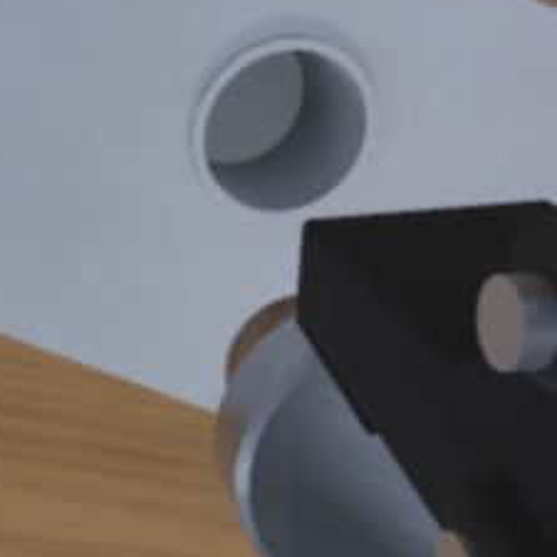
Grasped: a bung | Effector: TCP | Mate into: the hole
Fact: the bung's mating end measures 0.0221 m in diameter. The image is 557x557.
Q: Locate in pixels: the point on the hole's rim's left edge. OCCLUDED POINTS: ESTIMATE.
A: (203, 133)

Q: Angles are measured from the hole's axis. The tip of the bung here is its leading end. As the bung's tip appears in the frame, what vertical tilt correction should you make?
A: Tip tilted up

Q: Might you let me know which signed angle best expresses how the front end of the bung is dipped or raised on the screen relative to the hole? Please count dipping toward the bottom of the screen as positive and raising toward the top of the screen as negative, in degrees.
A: +5°

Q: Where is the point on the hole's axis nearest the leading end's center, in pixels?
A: (351, 183)

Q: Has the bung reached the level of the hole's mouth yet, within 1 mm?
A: No

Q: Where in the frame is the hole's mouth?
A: (284, 133)

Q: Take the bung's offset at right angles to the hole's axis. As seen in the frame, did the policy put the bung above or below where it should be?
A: Below

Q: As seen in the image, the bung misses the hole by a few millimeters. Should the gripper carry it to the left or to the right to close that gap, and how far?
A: To the right, 2.1 mm

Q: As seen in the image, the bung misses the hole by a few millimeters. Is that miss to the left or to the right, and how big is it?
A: To the left, 2.1 mm

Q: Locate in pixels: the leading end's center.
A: (302, 367)

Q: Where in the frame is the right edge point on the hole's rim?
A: (365, 133)

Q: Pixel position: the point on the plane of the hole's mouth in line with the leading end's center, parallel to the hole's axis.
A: (248, 290)

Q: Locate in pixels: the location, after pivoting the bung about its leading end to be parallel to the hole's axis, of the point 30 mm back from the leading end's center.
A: (395, 499)

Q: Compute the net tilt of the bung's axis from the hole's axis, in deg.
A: 5 degrees
